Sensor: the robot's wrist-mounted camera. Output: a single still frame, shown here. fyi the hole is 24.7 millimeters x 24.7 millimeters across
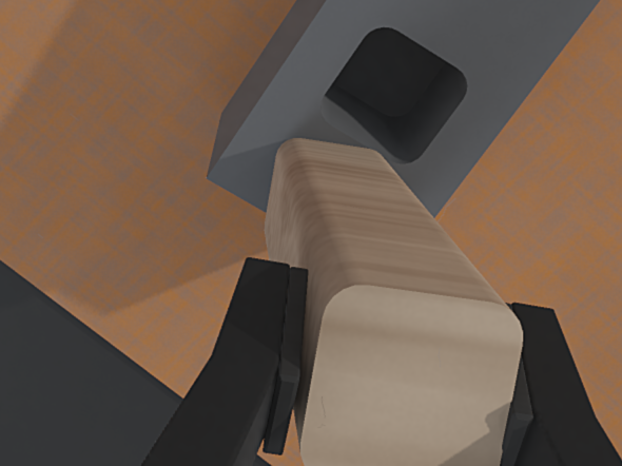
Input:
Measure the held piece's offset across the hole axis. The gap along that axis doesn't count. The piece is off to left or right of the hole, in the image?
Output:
Left

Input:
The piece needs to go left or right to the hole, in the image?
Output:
Right

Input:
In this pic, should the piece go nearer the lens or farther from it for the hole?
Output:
Nearer

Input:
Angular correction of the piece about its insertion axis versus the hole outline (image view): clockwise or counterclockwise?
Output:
clockwise

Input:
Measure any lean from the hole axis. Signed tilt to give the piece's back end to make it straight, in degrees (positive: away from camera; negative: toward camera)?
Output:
+14°

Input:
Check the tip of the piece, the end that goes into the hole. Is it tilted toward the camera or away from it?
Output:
Away from it

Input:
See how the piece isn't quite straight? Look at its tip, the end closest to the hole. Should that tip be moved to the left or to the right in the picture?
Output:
Right

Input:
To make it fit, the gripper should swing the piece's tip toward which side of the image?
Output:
Right
